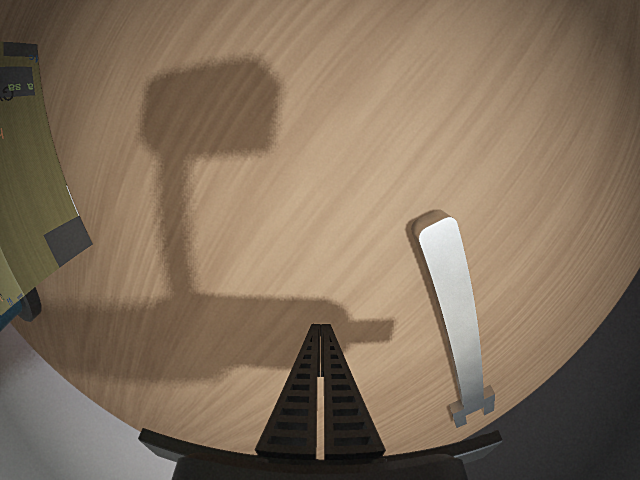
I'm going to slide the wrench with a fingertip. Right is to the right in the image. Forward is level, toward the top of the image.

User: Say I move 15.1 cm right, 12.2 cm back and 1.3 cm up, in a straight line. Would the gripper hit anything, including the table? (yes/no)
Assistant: no
